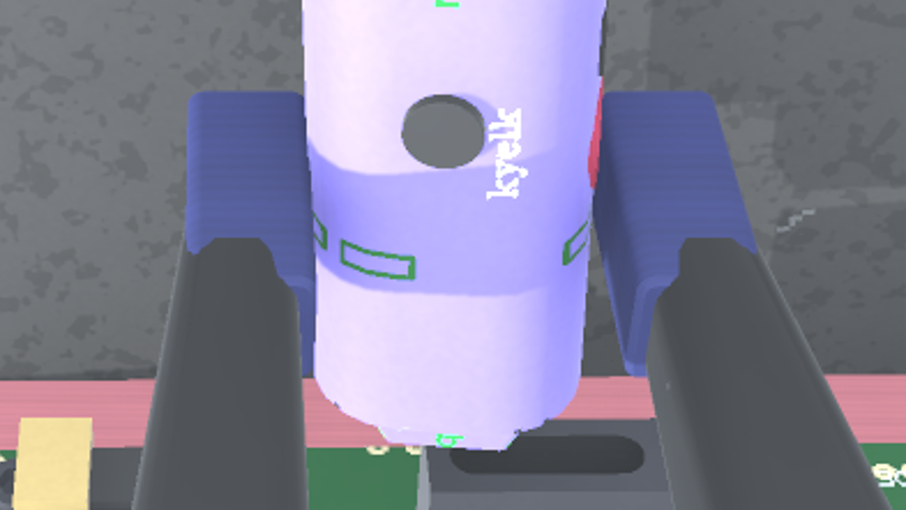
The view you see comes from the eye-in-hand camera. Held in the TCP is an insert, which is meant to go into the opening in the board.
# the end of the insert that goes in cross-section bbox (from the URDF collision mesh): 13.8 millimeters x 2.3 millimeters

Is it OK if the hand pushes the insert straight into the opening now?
Not yet. Swing the insert's rear end 2 degrees right, pivoting on its tip. Turn it 9 degrees counterclockwise, as seen from its rear end. Shift the insert 8 mm right and 2 mm away from the camera. Then slide it straight in.
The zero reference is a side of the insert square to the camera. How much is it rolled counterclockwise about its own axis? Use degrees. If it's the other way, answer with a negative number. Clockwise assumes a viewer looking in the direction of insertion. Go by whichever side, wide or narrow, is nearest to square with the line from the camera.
-3
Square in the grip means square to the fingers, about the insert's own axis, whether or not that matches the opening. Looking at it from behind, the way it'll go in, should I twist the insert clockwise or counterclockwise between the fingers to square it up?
counterclockwise
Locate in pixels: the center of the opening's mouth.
(547, 454)
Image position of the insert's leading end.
(446, 439)
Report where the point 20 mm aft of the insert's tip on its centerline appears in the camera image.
(449, 249)
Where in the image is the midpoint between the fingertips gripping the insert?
(447, 137)
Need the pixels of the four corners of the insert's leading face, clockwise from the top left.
(386, 427), (507, 436), (506, 451), (384, 442)
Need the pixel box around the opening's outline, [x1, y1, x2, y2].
[450, 435, 644, 474]
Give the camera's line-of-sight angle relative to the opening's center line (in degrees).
44
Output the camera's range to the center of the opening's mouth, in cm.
17.9 cm
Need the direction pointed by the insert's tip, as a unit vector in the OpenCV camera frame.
[0.05, 0.79, 0.61]
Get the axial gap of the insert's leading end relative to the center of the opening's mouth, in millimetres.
2
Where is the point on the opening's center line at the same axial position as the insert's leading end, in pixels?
(549, 437)
